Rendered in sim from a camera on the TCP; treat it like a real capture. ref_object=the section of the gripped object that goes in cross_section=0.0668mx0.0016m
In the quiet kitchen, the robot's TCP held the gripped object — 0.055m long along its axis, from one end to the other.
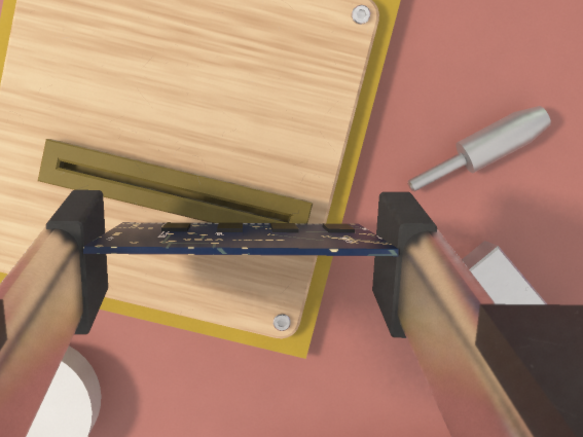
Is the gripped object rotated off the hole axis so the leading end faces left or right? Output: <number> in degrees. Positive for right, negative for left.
0
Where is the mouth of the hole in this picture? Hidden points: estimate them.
[174, 192]
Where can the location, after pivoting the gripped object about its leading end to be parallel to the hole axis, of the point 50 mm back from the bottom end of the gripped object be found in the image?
[239, 249]
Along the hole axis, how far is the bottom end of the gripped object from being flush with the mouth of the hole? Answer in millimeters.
Unclear from nearly end-on: about 0 to 15 mm. A side view would settle it.
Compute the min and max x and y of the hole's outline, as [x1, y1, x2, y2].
[61, 161, 287, 222]
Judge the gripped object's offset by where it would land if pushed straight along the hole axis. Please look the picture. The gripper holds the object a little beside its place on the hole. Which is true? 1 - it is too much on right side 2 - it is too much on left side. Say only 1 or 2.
1
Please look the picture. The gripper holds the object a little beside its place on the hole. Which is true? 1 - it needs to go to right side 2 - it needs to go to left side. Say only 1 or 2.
2
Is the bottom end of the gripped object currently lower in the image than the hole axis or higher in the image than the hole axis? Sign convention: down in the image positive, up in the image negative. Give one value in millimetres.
+9.5
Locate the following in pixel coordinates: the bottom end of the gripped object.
[240, 225]
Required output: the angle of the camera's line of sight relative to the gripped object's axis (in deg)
6°
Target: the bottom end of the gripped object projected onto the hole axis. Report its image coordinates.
[174, 192]
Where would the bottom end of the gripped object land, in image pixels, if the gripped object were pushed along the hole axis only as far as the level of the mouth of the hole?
[240, 225]
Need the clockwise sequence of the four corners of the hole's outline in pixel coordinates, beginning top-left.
[62, 161], [287, 215], [286, 222], [61, 168]
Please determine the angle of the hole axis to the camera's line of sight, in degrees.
6°
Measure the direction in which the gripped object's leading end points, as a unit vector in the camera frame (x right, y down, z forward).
[0.03, -0.14, 0.99]
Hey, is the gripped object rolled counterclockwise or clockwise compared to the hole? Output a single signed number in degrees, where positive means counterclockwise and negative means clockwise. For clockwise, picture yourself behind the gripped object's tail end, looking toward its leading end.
+13
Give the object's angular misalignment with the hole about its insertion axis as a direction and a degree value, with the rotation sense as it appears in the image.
anticlockwise 13 deg
